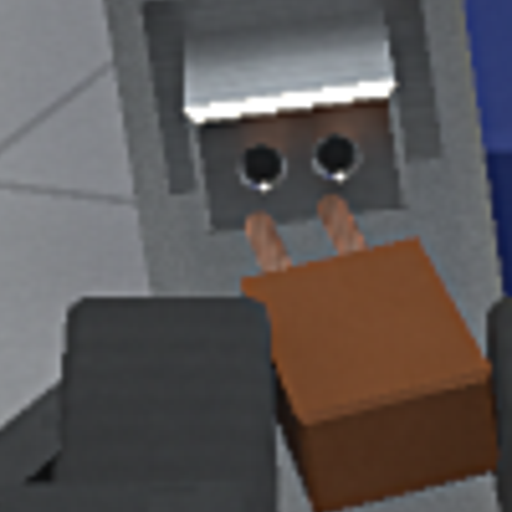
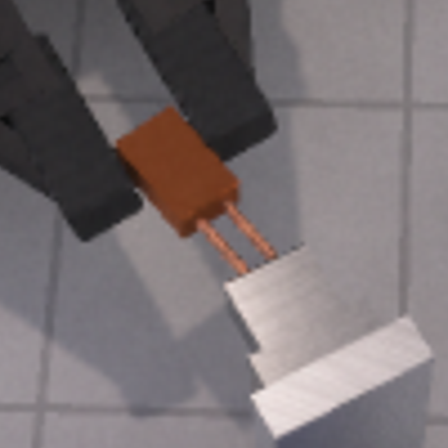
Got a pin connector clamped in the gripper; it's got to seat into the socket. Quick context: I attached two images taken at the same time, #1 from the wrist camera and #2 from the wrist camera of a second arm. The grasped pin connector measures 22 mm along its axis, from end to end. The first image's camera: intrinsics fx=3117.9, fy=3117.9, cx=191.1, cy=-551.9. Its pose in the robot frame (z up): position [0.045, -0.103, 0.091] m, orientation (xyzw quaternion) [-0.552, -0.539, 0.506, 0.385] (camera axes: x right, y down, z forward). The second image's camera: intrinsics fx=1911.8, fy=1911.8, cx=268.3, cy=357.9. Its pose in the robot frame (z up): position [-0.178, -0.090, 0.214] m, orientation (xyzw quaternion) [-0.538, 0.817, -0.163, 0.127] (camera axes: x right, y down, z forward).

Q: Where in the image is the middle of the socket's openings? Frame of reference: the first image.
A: (299, 162)

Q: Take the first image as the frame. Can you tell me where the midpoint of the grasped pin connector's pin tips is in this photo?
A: (295, 217)

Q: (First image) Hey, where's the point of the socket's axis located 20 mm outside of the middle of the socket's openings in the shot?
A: (315, 367)

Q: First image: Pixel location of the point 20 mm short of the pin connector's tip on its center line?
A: (394, 424)

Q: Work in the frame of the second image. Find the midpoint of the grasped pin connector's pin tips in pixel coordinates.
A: (260, 267)

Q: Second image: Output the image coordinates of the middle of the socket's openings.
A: (264, 275)

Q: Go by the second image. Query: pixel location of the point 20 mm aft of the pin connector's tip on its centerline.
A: (151, 143)

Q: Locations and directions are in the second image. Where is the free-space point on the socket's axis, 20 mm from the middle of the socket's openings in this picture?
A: (179, 134)

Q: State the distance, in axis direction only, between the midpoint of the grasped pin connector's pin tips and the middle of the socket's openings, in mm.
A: 1.9 mm

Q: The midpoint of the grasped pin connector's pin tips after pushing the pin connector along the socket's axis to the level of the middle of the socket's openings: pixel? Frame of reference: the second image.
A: (269, 280)

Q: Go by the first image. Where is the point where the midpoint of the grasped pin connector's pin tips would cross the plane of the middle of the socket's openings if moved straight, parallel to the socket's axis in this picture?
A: (294, 200)

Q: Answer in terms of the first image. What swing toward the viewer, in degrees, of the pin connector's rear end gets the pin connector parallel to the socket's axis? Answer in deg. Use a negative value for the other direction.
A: 0

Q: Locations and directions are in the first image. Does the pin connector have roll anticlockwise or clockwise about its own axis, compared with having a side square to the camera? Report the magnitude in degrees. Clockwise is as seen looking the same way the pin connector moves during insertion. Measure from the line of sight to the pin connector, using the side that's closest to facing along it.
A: clockwise, 14°

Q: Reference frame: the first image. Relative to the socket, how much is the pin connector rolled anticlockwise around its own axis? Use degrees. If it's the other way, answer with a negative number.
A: +1

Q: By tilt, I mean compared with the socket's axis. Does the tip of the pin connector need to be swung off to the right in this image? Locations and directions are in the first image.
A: Yes.

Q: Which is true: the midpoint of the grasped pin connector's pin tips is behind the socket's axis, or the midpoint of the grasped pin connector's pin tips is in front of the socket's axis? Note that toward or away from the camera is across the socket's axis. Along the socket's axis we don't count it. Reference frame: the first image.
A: behind

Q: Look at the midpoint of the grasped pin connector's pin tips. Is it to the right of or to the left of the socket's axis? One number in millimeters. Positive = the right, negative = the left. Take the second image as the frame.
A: +0.1
